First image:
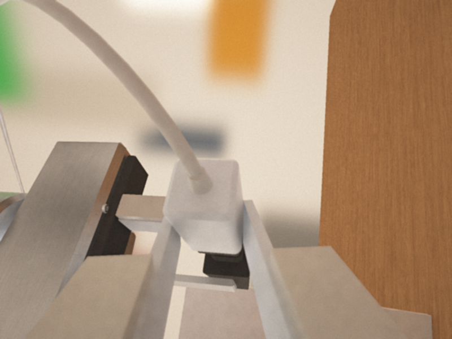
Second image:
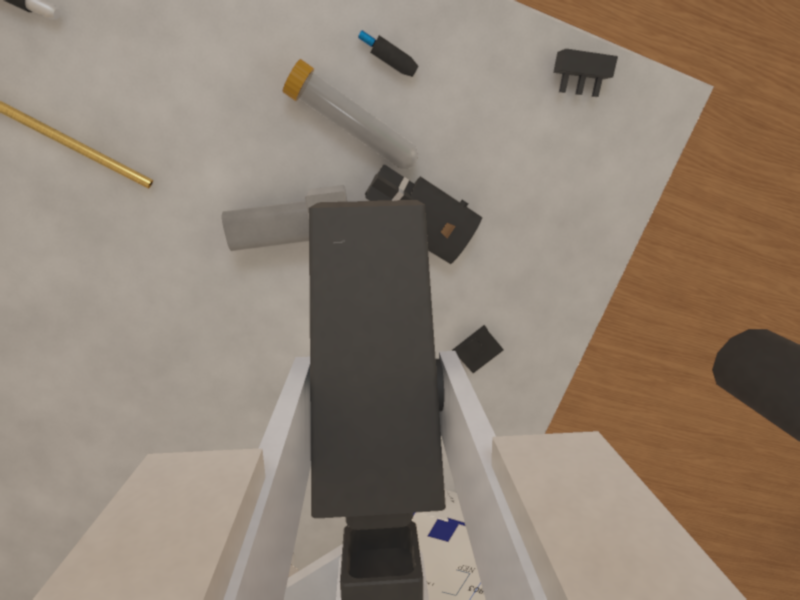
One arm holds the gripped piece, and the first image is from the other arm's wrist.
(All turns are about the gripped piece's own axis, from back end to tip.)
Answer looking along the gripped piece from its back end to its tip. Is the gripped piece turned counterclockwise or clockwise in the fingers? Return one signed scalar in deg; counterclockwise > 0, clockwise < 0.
0

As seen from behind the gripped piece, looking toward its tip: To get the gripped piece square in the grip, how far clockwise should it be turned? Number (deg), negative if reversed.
0
